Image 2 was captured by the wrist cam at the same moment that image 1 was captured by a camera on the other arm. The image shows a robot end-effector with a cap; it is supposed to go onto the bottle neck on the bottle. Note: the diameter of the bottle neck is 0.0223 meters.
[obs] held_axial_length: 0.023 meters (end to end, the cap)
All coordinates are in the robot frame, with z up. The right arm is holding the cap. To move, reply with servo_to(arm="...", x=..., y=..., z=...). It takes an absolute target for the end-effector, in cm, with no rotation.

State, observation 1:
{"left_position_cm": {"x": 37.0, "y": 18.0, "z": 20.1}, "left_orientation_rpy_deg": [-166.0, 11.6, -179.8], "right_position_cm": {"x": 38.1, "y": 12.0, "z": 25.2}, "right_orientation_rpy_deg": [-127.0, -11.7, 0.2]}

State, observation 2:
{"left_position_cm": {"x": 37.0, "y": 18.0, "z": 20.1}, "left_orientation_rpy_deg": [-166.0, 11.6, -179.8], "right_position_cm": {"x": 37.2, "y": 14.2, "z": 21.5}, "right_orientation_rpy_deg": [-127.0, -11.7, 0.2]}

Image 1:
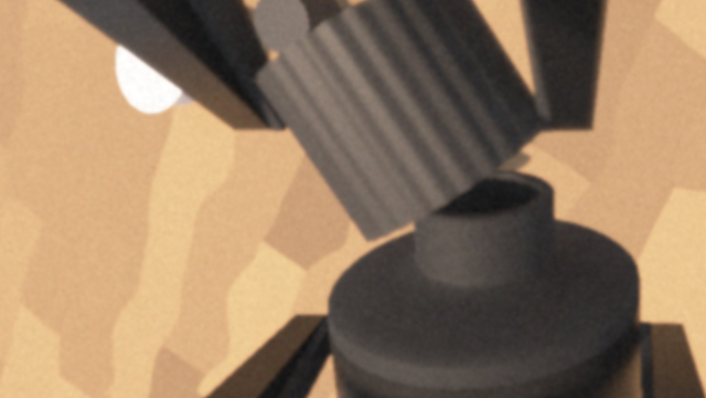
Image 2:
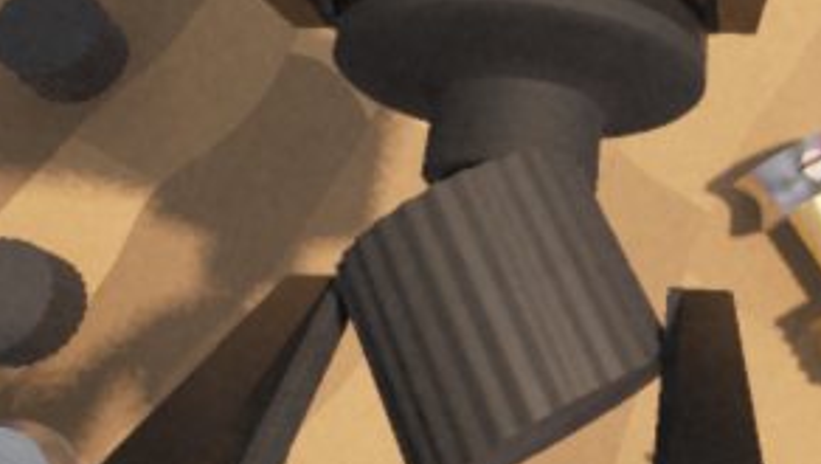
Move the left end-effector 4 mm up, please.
servo_to(arm="left", x=37.0, y=18.0, z=20.5)
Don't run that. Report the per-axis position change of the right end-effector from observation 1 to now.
{"x": -0.9, "y": 2.2, "z": -3.7}
